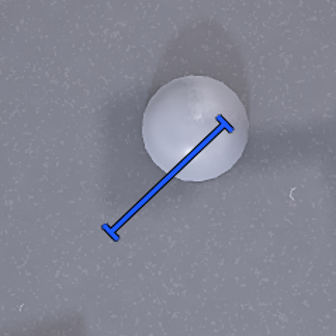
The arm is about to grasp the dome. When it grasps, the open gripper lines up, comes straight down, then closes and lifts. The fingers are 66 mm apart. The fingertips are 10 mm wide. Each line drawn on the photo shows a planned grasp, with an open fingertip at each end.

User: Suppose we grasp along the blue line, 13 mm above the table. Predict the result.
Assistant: A finger hits the dome on the way in.
